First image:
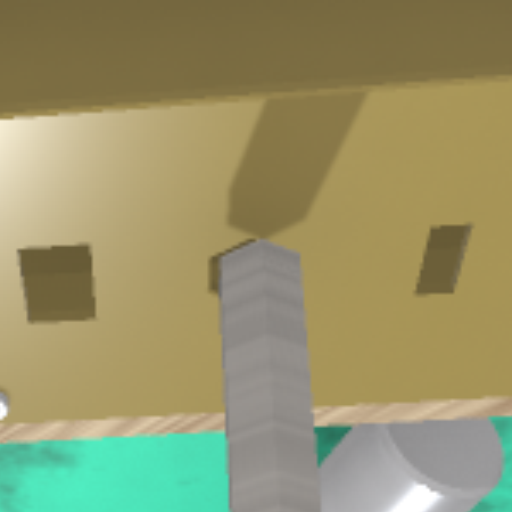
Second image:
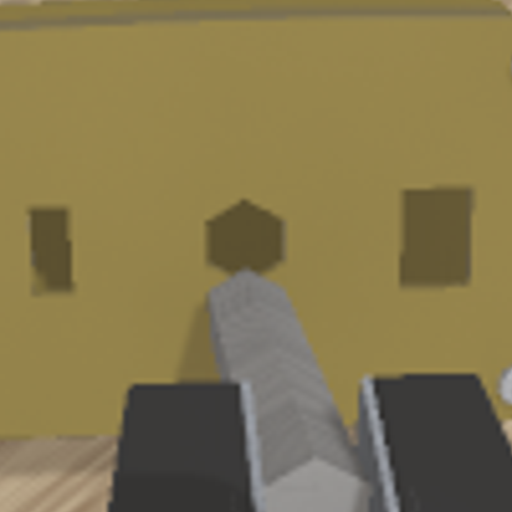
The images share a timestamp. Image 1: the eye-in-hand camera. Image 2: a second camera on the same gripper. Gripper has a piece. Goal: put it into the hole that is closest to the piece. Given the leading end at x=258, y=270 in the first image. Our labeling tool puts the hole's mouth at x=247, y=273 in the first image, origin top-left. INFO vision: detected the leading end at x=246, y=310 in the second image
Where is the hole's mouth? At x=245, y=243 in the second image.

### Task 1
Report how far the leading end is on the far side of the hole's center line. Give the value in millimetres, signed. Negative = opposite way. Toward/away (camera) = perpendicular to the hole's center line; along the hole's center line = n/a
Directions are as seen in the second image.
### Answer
6

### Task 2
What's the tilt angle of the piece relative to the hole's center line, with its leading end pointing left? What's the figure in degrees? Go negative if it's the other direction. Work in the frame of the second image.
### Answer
2

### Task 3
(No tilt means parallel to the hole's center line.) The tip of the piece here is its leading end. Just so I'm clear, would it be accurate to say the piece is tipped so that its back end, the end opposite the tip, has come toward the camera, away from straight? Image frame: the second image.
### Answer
Yes

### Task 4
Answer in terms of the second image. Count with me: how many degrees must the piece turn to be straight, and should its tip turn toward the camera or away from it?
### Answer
3 degrees, toward the camera.

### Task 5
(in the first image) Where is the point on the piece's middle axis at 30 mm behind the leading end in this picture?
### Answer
x=273, y=496

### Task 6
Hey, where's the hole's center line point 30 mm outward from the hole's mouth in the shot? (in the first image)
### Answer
x=266, y=476

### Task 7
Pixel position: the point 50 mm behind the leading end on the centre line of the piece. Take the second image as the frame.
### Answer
x=303, y=481

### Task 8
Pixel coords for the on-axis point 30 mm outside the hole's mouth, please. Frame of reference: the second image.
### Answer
x=270, y=333

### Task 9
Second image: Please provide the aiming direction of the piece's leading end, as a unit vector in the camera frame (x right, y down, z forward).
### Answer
[0.04, -0.41, 0.91]

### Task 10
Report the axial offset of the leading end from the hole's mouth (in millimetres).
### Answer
6 mm

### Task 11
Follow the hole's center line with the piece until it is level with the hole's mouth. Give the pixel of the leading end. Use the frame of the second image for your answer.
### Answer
x=242, y=293

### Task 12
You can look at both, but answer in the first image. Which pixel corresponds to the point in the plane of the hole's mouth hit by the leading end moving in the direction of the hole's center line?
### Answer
x=254, y=232
